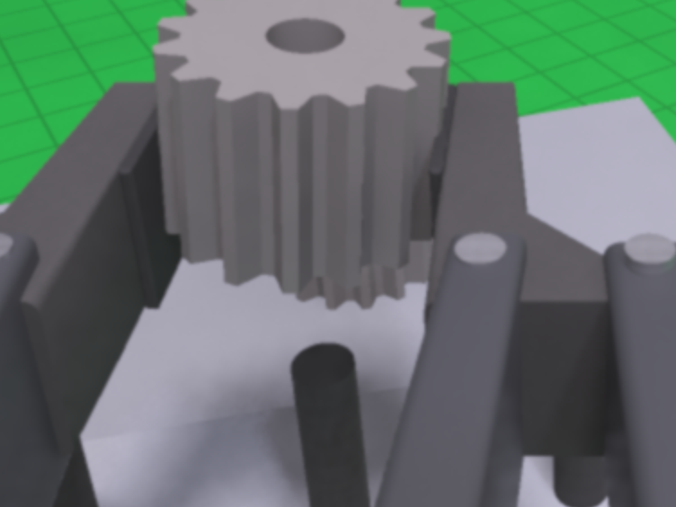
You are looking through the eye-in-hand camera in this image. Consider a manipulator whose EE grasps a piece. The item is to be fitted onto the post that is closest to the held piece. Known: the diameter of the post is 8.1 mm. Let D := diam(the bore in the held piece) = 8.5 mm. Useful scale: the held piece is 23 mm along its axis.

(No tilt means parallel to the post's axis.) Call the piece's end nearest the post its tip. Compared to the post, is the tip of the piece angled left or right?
Left.
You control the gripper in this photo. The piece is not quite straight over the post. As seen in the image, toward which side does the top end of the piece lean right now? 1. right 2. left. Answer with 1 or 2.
1
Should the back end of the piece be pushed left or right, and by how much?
Left, 5°
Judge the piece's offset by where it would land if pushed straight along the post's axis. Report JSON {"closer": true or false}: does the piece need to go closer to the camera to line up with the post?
{"closer": true}
